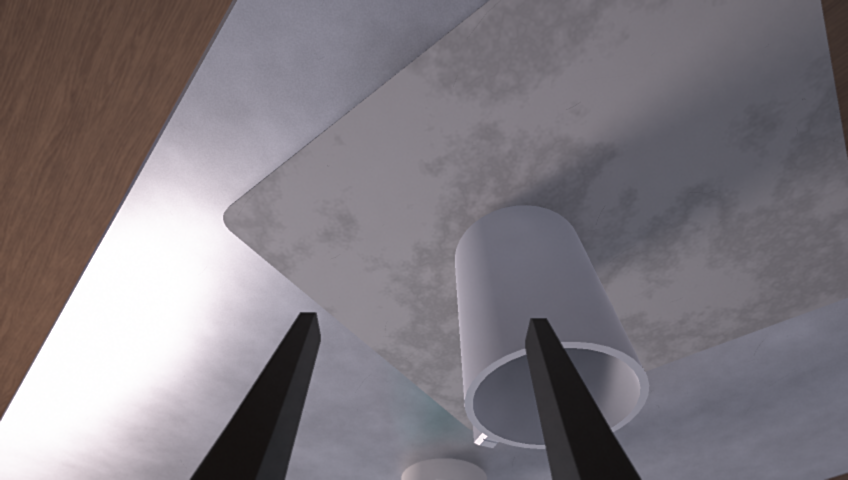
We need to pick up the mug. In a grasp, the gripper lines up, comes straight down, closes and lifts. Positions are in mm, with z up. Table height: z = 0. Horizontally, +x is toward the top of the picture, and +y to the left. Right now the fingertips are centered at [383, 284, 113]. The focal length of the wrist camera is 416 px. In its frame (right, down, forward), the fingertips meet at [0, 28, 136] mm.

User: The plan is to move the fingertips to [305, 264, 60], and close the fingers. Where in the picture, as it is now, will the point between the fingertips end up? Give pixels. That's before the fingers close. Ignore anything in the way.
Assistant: [462, 354]

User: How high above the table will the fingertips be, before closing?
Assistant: 60 mm

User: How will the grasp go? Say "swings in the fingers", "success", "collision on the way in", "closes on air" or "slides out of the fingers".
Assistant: success

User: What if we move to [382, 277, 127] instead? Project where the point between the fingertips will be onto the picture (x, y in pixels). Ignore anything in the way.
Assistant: [446, 364]

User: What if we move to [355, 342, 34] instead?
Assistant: [315, 249]

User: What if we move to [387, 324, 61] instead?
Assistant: [332, 225]

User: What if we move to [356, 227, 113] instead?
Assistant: [582, 380]

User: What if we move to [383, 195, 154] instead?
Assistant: [786, 458]

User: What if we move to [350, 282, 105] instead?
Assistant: [431, 371]

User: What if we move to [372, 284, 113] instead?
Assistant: [423, 348]

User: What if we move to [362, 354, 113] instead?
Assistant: [229, 364]
